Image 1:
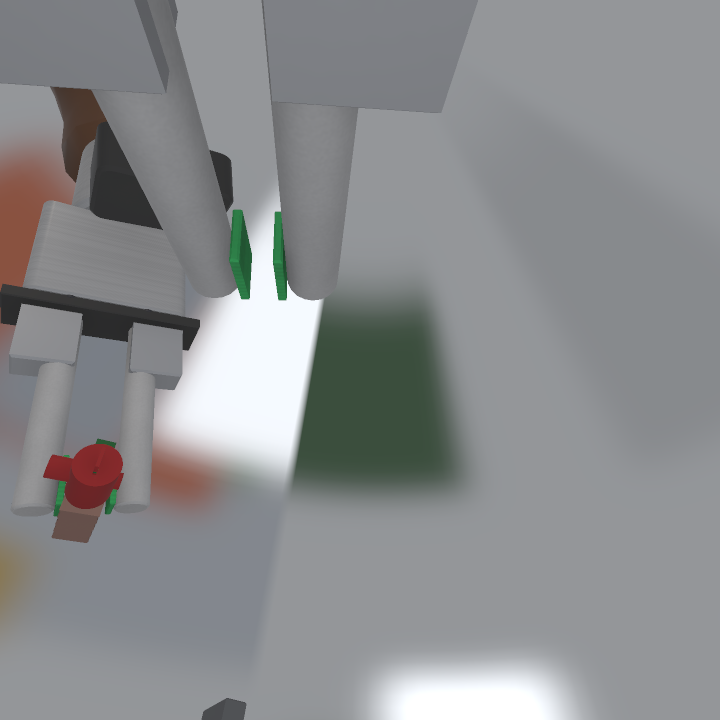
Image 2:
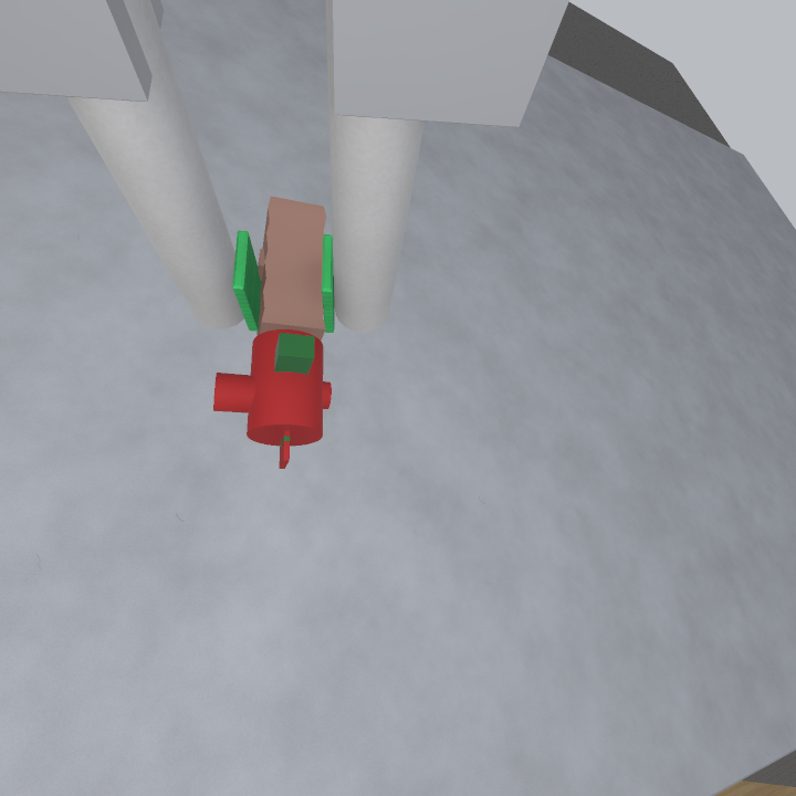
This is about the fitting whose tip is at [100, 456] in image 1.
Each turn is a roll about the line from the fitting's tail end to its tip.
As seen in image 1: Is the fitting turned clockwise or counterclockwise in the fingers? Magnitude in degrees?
clockwise, 12°

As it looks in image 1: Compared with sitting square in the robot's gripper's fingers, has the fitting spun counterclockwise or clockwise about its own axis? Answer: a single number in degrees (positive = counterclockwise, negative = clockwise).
-12

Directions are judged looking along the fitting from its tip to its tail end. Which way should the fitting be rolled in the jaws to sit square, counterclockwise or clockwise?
counterclockwise

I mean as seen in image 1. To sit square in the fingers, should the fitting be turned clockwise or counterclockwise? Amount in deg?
counterclockwise, 12°

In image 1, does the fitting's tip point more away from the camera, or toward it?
toward
